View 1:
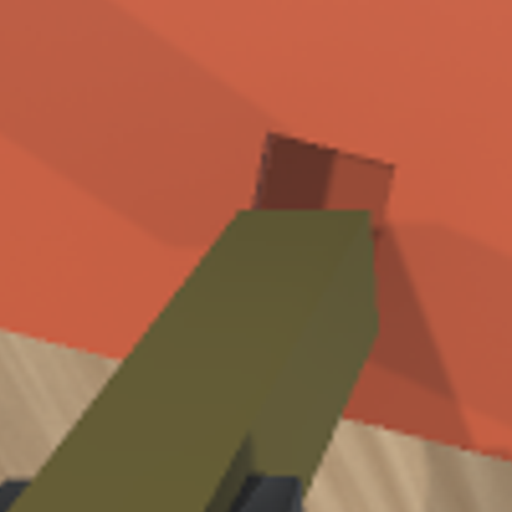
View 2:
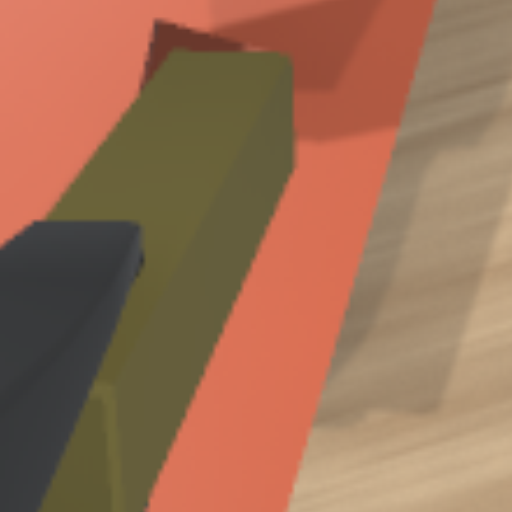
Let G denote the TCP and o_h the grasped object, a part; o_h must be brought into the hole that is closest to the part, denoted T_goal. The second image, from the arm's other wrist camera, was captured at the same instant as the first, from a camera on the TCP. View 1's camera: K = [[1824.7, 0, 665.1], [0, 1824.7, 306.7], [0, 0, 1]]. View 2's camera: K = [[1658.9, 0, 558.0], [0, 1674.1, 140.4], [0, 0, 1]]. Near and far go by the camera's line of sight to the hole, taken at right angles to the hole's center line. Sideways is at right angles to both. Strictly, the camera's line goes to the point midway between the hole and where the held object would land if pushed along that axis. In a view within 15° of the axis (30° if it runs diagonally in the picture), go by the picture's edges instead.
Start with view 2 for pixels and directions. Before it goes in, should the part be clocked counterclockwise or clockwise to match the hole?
clockwise

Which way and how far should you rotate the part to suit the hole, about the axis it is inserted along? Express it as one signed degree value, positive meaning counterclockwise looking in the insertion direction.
-16°

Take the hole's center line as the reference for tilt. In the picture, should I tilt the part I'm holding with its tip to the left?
Yes

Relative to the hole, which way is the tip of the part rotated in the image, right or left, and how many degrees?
Right, 2 degrees

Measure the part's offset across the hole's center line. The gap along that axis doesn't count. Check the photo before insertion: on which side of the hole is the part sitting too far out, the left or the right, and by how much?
The right, 4.0 mm
